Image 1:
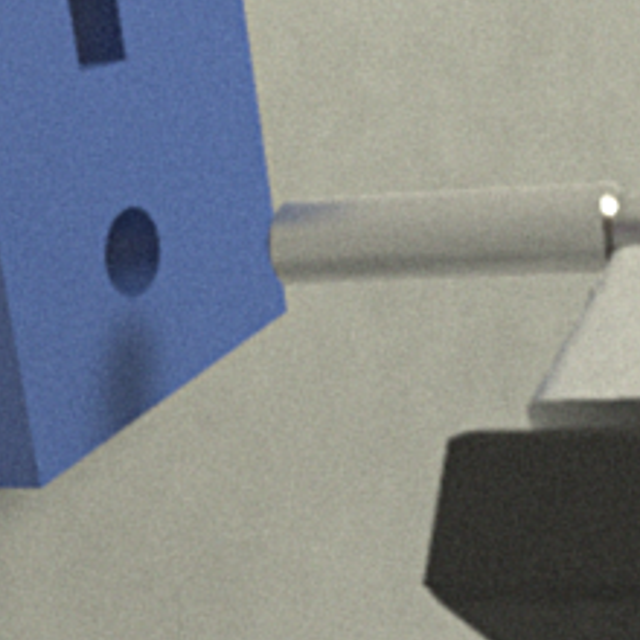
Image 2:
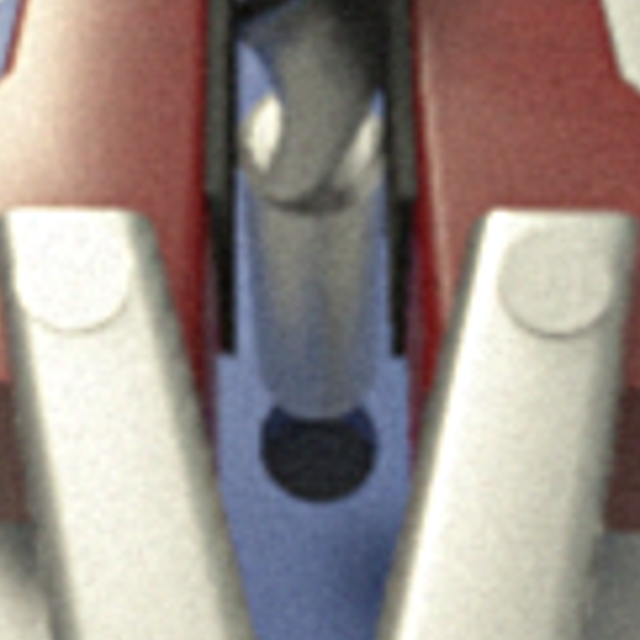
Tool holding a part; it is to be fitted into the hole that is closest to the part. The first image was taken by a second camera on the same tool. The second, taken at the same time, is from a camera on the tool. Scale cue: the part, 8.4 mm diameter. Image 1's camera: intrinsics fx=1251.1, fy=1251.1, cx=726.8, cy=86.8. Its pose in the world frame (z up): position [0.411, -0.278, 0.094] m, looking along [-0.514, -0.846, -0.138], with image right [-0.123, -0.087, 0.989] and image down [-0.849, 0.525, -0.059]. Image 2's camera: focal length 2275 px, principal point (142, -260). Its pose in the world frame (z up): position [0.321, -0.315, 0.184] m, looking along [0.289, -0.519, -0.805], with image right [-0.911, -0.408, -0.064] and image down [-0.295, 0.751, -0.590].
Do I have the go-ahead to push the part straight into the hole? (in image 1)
Yes. It's lined up and straight, so push it straight in.
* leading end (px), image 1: (283, 243)
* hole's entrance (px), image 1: (133, 251)
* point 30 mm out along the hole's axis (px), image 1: (426, 238)
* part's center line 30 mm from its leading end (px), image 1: (587, 228)
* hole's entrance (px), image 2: (318, 443)
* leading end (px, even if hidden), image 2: (317, 362)
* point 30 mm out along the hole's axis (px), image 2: (317, 280)
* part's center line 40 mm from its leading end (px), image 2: (310, 85)
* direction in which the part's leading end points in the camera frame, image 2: [0.07, 0.59, 0.80]
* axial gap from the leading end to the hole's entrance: 16 mm
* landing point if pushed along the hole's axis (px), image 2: (317, 441)
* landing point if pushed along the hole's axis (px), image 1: (133, 250)
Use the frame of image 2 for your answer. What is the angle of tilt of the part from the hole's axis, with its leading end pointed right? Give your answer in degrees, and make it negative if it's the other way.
0
